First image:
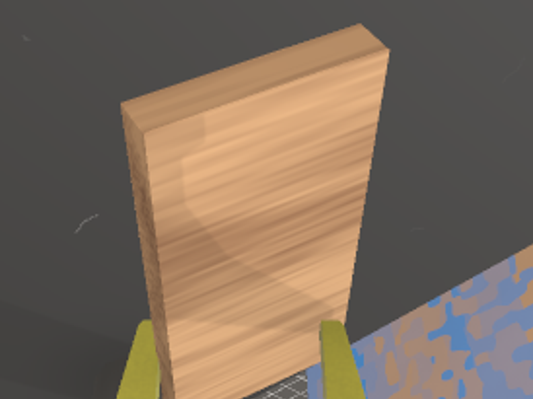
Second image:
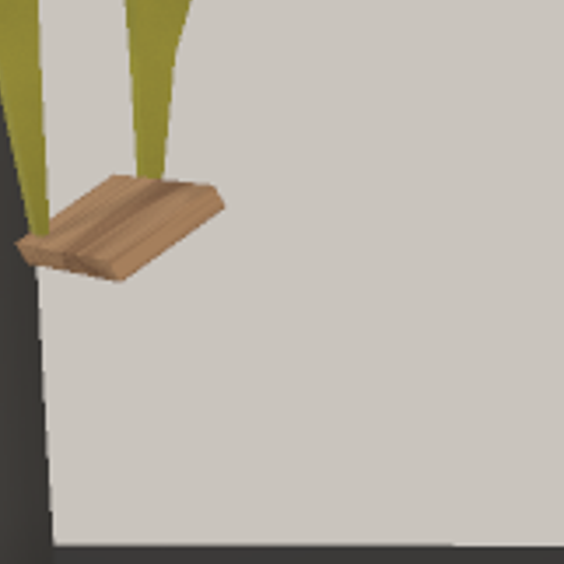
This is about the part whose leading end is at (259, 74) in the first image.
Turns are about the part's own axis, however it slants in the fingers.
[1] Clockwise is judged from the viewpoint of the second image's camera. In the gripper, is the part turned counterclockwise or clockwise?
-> counterclockwise
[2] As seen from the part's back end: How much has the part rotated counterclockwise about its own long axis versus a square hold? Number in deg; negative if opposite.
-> -28.8
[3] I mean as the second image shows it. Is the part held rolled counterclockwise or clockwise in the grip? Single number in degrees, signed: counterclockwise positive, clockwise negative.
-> 28.8
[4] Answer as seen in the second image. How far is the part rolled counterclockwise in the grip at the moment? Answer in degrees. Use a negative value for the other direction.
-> 28.8
